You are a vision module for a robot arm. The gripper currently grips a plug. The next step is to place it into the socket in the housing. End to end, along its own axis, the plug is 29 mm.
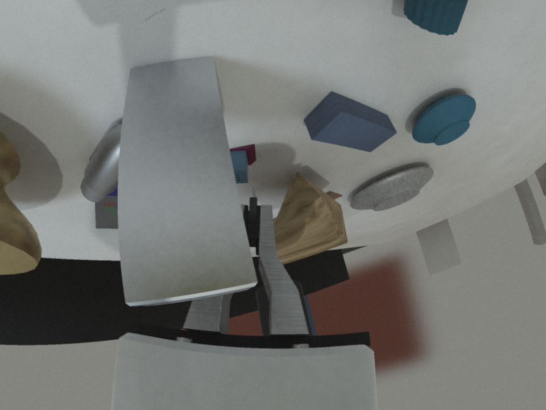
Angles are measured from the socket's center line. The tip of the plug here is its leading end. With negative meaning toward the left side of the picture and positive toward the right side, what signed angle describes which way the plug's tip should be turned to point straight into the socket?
-4.0°

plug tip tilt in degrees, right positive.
4.0

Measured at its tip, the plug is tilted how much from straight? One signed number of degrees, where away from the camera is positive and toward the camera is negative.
+14.1°

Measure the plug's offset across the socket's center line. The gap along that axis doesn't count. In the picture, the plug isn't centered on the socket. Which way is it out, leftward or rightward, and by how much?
Rightward, 8.0 mm

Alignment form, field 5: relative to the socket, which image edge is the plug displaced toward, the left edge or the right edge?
Right edge

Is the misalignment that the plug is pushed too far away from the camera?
Yes

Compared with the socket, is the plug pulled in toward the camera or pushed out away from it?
Pushed out

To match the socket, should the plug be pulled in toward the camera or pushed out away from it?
Pulled in
